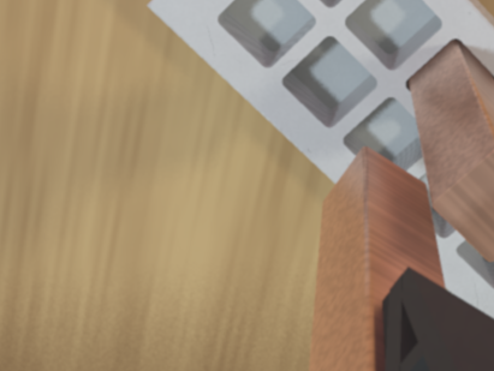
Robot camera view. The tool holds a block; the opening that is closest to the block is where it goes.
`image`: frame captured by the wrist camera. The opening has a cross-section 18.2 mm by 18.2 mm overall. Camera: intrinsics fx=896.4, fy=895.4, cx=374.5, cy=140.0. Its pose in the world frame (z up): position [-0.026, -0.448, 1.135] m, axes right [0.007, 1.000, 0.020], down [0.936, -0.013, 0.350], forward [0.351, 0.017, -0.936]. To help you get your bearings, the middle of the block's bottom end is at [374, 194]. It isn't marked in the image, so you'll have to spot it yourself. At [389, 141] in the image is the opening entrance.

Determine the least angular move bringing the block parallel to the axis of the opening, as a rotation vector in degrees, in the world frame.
[0, 0, 0]
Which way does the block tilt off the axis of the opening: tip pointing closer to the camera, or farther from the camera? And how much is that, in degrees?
0.0°
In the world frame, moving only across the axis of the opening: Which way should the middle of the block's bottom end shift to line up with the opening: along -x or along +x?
+x
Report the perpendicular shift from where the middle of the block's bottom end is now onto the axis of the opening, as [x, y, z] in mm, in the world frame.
[4.7, 4.7, 0.0]
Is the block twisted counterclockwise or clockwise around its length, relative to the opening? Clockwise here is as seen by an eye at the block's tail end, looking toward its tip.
Counterclockwise
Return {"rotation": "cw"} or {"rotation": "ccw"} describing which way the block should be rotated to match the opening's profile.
{"rotation": "cw"}
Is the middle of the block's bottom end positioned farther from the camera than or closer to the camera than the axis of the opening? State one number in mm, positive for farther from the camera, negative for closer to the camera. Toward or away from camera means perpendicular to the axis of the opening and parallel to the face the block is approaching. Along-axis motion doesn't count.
-5.0
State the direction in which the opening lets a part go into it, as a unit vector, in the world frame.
[0.00, 0.00, -1.00]
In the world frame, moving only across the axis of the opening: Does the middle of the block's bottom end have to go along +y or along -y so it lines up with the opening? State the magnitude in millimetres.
4.7 mm +y
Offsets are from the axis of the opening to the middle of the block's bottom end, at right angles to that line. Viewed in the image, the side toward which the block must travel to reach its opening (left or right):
Right
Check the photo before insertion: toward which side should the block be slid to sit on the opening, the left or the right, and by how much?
The right, 4.4 mm
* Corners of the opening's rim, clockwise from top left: [339, 140], [391, 94], [439, 142], [387, 187]
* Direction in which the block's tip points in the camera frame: [-0.02, -0.35, 0.94]
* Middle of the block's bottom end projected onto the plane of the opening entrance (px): [371, 124]
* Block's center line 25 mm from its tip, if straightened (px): [377, 249]
